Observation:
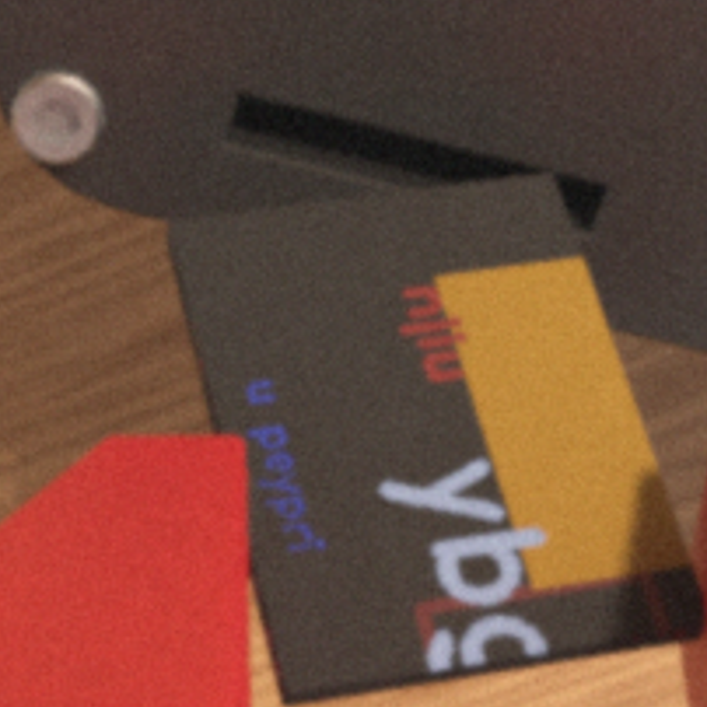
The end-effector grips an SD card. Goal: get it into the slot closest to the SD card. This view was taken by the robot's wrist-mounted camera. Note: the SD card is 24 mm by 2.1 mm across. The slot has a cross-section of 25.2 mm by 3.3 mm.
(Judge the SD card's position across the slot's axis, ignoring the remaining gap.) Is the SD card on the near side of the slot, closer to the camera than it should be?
Yes
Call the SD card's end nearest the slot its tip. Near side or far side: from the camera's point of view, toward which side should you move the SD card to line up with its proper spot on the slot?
Far side
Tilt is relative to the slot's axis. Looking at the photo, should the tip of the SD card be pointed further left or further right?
It should be pointed further right.
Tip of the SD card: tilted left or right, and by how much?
Left by 2°
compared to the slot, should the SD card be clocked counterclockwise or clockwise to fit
clockwise
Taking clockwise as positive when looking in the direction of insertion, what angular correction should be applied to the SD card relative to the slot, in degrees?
15°
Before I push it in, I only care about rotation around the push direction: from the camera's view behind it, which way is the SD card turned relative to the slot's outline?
Counterclockwise
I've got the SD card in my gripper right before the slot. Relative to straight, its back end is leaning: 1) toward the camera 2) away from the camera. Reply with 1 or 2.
2
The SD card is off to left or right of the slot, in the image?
Left
